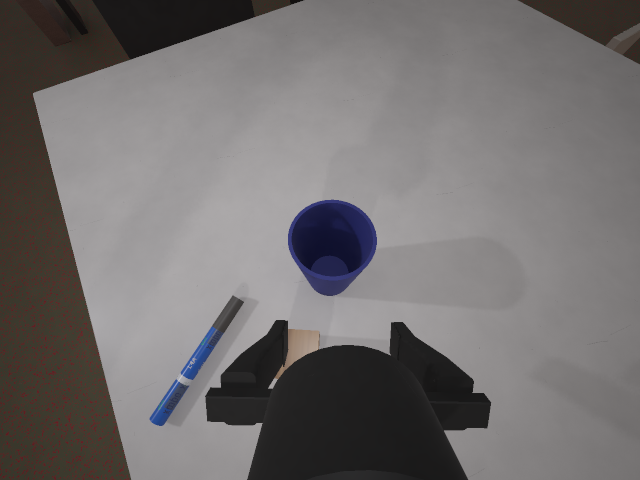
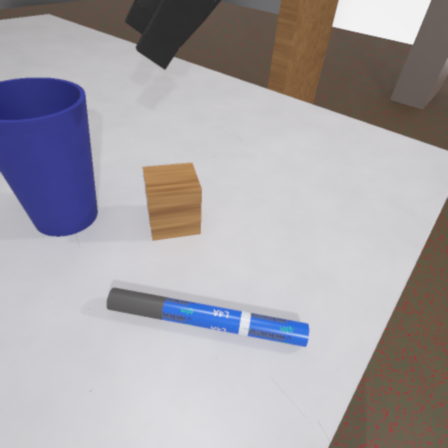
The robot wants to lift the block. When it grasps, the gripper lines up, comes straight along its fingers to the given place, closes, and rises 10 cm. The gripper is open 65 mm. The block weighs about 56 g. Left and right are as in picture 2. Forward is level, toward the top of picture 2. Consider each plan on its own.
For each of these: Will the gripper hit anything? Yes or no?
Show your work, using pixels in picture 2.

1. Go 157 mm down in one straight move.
Path of the gripper's tip: (143, 43) to (158, 210)
Height above the table: 145 mm to -12 mm
After 88 mm, a finger hits the block at (171, 180).
Answer: Yes

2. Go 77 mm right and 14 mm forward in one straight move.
Path of the gripper's tip: (143, 43) to (248, 45)
Height above the table: 145 mm to 145 mm
Nothing is in the way.
Answer: No

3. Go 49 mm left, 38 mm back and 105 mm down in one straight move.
Path of the gripper's tip: (143, 43) to (88, 189)
Height above the table: 145 mm to 40 mm
After 101 mm, a finger hits the cup at (83, 142).
Answer: Yes
